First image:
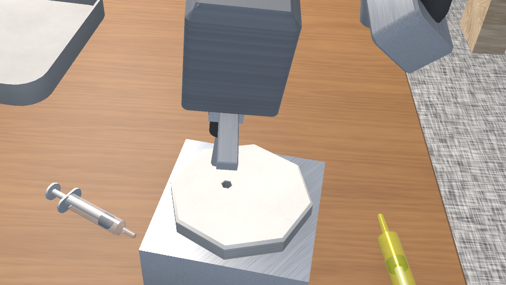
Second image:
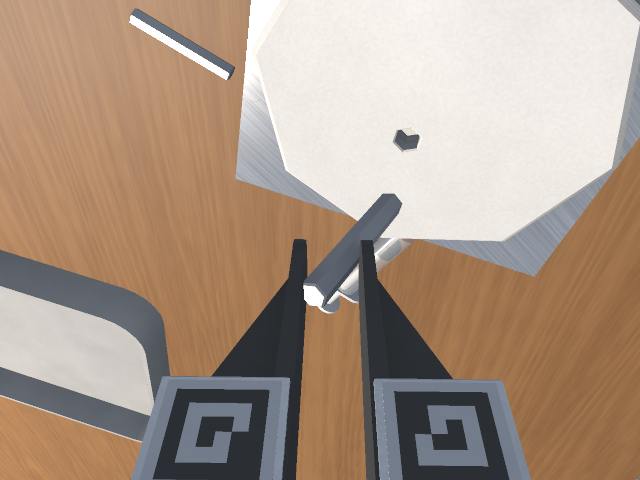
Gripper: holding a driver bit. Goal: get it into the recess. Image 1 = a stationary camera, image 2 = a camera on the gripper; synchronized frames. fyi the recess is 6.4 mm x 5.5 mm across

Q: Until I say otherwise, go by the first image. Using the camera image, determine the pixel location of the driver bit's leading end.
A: (215,164)

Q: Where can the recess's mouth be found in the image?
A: (226,184)

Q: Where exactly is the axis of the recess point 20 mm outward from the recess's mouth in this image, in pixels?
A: (227,159)

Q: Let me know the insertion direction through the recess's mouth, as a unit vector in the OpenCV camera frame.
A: [-0.05, 0.74, 0.67]

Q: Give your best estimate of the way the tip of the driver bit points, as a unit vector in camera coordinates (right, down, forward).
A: [-0.18, 0.87, 0.46]

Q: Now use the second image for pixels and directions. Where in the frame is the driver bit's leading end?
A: (391,202)

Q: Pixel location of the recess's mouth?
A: (407,140)

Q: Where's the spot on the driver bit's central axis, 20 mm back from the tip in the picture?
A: (352,249)

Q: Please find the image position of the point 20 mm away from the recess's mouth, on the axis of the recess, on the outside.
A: (393,191)

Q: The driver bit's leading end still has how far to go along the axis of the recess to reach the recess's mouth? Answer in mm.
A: 16 mm

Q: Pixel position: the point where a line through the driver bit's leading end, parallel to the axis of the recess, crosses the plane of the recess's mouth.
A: (401,163)

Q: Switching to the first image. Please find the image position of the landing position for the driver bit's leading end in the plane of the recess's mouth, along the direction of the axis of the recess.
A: (215,183)

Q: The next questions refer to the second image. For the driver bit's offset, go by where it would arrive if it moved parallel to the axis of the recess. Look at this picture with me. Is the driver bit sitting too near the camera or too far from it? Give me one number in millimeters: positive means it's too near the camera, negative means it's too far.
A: -7 mm

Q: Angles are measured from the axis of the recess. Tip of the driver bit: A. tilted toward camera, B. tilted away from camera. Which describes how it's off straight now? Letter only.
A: B

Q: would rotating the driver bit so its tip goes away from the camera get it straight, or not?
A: no

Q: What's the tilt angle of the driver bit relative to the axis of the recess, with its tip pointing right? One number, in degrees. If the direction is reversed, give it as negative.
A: 15
